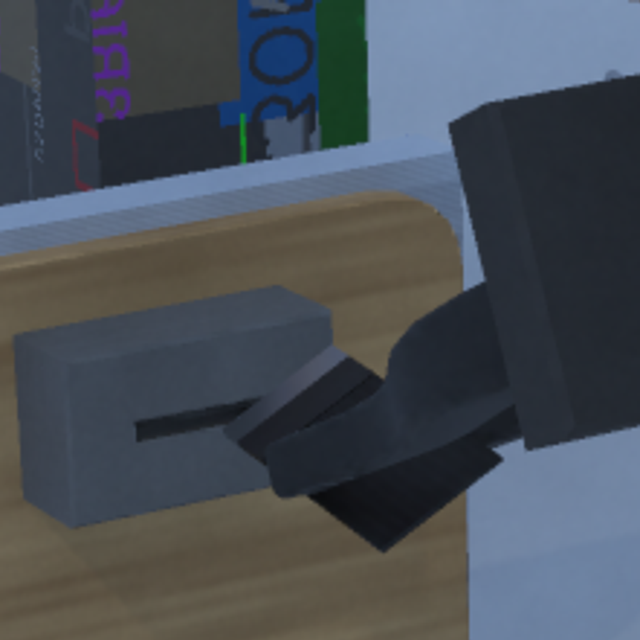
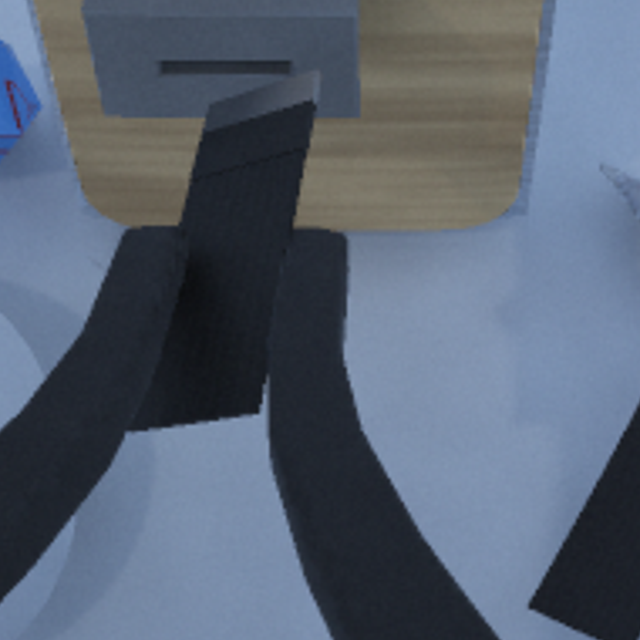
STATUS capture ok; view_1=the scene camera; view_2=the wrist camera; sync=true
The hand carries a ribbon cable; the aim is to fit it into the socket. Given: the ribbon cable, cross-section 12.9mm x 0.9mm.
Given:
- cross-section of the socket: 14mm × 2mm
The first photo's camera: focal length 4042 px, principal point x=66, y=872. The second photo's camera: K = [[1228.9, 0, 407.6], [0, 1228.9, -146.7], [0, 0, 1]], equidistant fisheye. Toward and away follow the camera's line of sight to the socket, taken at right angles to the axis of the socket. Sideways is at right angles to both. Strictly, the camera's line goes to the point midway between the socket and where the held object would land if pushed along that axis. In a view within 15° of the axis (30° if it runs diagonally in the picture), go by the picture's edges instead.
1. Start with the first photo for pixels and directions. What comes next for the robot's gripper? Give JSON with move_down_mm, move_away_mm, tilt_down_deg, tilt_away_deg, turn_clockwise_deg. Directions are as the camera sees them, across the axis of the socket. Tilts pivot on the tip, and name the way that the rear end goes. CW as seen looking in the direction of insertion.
{"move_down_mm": 5.5, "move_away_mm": -2.0, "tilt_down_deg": -4, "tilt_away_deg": 5, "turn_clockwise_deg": 30}
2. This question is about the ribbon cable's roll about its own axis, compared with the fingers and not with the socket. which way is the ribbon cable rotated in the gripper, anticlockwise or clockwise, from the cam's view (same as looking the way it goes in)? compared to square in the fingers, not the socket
anticlockwise
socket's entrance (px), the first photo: x=204, y=419
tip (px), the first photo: x=278, y=390
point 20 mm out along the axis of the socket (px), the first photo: x=307, y=475
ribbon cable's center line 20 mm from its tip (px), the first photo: x=363, y=449
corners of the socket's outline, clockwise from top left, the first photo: x=136, y=422, x=270, y=396, x=270, y=416, x=137, y=443
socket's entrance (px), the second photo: x=224, y=69
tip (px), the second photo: x=264, y=89
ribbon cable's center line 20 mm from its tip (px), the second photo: x=227, y=254
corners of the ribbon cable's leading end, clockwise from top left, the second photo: x=209, y=104, x=317, y=68, x=322, y=74, x=214, y=109
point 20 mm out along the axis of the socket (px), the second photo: x=209, y=223
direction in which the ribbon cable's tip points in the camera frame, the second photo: [0.08, -0.58, 0.81]
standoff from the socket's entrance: 6.1 mm
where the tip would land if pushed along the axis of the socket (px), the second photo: x=267, y=46
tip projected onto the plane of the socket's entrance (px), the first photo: x=247, y=374
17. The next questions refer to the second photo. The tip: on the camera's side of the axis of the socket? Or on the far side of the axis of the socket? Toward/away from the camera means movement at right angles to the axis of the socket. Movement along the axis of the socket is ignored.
camera's side
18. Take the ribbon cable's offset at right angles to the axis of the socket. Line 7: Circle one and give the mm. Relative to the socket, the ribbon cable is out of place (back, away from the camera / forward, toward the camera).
Forward, toward the camera, 4.0 mm
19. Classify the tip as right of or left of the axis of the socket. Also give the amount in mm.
4.2 mm right
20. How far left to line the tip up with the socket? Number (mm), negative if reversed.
4.2
